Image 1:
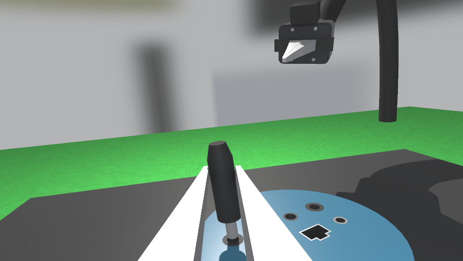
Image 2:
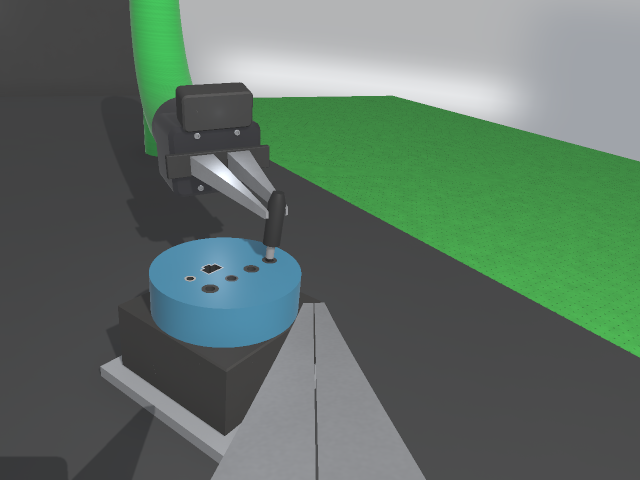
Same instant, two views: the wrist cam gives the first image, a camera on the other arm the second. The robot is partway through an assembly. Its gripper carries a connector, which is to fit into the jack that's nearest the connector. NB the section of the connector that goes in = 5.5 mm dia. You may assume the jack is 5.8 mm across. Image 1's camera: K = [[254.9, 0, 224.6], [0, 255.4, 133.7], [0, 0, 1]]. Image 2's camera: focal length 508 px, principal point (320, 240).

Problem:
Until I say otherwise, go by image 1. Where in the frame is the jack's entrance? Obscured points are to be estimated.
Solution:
(233, 239)
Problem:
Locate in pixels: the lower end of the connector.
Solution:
(233, 236)
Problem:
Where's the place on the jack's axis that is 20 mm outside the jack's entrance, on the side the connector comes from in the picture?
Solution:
(229, 201)
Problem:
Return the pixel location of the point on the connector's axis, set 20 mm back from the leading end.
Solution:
(226, 199)
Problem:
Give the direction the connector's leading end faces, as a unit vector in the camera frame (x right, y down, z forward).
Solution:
[0.16, 0.97, 0.20]
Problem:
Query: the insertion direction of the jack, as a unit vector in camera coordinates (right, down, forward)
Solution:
[0.08, 0.98, 0.20]
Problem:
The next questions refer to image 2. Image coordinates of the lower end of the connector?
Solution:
(269, 258)
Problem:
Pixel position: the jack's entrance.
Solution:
(269, 260)
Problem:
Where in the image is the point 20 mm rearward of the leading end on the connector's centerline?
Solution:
(273, 231)
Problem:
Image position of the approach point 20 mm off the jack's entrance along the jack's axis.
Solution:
(271, 233)
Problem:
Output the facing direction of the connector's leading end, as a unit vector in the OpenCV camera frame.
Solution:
[-0.16, 0.91, 0.38]
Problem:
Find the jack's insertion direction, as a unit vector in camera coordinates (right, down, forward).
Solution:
[-0.10, 0.91, 0.41]
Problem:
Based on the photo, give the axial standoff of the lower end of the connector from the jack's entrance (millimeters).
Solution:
1
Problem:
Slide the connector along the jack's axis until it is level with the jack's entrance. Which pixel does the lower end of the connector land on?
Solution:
(269, 260)
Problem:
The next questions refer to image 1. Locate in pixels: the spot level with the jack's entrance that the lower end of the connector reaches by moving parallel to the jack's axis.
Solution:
(233, 239)
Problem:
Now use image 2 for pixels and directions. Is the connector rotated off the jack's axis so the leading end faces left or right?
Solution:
left
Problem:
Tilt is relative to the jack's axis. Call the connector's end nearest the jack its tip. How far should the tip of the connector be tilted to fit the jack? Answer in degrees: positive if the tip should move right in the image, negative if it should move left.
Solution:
+4.0°
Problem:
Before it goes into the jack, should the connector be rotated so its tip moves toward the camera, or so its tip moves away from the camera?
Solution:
It should be rotated so its tip moves away from the camera.
